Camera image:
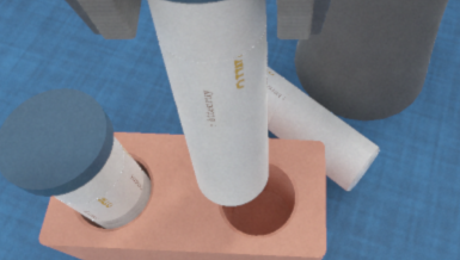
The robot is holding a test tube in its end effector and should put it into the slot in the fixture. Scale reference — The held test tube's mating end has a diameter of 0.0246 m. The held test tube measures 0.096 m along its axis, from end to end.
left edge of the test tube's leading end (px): [201, 180]
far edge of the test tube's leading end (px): [227, 146]
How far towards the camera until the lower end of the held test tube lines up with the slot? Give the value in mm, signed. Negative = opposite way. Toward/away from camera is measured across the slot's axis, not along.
+6
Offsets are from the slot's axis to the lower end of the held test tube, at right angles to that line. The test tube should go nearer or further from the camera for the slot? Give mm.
Nearer, 6 mm.
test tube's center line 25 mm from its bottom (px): [227, 133]
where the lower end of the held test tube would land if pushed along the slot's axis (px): [236, 186]
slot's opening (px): [258, 196]
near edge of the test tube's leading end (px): [239, 202]
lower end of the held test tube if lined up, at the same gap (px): [256, 184]
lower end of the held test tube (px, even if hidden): [233, 173]
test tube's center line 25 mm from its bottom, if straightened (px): [225, 147]
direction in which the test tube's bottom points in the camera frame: [-0.01, 0.65, 0.76]
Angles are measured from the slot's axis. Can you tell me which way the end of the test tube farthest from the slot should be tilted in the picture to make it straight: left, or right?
Left
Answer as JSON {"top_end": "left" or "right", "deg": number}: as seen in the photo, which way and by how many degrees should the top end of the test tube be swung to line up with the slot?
{"top_end": "left", "deg": 3}
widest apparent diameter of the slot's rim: 75 px
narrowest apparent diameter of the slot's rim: 73 px
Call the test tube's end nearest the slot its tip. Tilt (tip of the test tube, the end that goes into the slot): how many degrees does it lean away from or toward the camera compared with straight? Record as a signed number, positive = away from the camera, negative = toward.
-10°
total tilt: 10°
